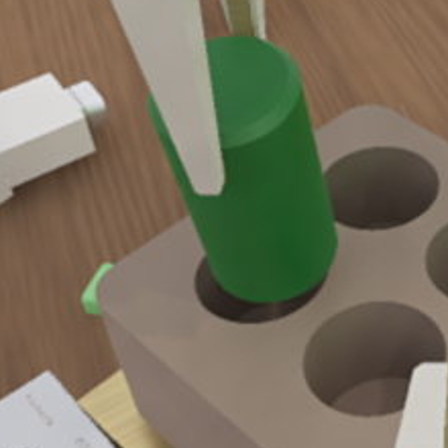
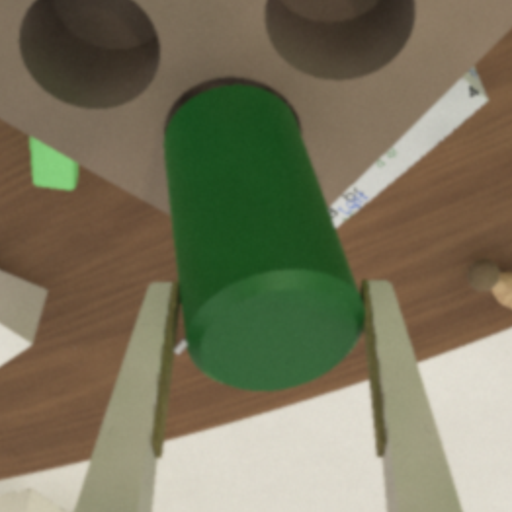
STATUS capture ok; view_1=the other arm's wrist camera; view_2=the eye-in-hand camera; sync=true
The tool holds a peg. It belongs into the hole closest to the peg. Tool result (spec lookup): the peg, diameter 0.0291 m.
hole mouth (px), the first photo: (261, 272)
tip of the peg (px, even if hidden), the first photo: (275, 252)
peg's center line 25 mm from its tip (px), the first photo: (255, 186)
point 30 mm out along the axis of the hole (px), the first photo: (240, 177)
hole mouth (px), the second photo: (233, 136)
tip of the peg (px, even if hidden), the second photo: (230, 138)
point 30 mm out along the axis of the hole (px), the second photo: (226, 225)
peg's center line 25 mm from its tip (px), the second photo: (248, 212)
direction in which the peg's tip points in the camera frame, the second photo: [-0.17, -0.54, 0.83]
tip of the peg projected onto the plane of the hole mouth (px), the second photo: (231, 120)
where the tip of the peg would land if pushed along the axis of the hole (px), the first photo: (279, 272)

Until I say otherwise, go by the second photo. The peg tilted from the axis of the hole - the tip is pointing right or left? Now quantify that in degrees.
10° left

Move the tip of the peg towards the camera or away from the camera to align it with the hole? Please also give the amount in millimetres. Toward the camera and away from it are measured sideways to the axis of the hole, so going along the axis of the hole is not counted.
4.2 mm away

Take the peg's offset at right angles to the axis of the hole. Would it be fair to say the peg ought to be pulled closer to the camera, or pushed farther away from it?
pushed

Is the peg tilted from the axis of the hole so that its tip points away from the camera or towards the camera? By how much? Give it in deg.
2° away

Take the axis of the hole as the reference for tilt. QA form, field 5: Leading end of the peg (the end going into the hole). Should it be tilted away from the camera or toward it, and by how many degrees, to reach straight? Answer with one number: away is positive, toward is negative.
-2°

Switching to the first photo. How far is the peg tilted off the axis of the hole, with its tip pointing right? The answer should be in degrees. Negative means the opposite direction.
3

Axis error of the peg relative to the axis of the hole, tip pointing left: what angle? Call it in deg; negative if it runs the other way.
-3
